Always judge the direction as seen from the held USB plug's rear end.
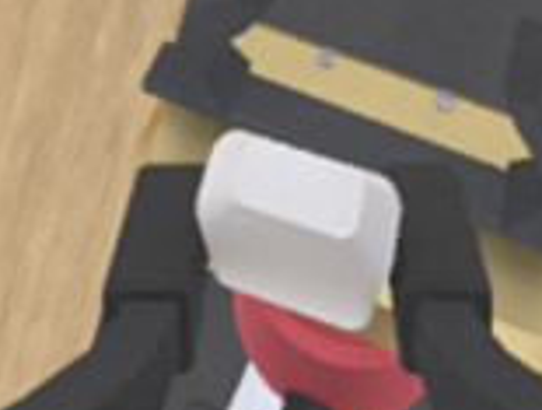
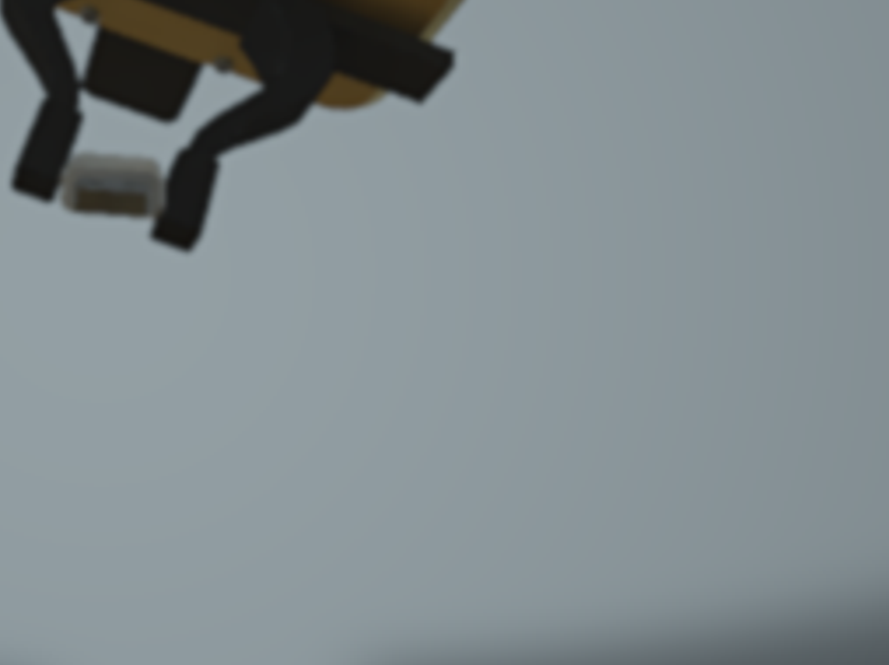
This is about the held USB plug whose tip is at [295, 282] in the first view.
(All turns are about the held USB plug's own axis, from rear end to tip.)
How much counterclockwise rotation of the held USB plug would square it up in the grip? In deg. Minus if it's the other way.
16
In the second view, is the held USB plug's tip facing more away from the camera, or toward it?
Toward
